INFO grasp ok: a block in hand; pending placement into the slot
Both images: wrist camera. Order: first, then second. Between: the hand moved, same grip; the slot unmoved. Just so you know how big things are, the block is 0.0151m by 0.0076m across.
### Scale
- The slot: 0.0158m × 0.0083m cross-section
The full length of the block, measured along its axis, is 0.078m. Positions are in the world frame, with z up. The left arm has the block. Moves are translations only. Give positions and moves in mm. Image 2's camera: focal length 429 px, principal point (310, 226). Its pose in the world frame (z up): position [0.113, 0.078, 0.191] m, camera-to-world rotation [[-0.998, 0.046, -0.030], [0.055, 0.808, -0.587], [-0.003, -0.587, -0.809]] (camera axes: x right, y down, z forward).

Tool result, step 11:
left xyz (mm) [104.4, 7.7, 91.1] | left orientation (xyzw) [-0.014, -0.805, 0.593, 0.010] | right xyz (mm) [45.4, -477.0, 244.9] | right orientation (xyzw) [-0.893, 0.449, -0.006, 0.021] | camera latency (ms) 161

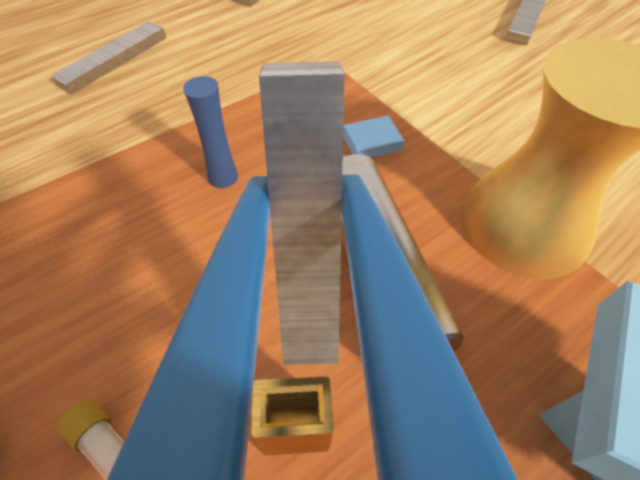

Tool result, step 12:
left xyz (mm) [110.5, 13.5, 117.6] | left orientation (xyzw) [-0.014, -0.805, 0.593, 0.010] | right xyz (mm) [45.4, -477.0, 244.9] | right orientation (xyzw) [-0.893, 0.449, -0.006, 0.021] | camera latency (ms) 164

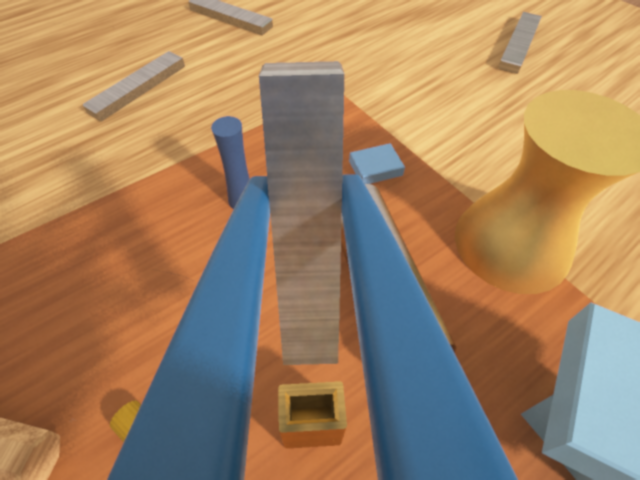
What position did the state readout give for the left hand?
[110.5, 13.5, 117.6]

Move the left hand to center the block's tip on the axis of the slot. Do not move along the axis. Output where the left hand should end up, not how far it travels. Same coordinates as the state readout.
[110.4, 17.9, 117.6]
